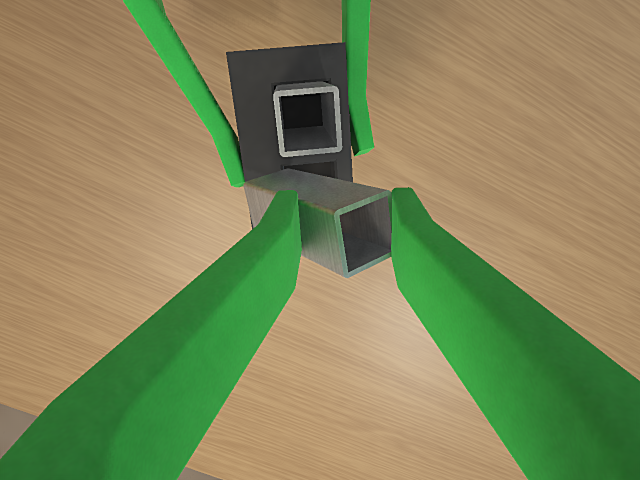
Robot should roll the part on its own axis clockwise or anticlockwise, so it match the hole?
clockwise
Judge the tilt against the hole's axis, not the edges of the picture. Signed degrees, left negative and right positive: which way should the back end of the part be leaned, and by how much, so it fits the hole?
-30°
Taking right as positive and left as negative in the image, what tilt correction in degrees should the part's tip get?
30°
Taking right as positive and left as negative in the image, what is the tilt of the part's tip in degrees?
-30°
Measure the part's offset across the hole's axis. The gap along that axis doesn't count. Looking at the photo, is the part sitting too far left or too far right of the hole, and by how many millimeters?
Too far left, 15.1 mm
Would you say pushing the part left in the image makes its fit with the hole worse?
Yes
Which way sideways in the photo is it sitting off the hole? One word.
left
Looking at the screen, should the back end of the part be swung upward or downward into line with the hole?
downward
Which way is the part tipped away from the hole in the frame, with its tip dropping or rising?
dropping
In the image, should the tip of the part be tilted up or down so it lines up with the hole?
up
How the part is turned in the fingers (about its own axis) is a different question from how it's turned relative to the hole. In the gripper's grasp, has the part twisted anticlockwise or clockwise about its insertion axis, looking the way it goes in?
Anticlockwise
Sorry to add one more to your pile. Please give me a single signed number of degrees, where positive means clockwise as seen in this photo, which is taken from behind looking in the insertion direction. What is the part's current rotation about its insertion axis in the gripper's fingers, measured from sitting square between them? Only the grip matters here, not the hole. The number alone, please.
-9
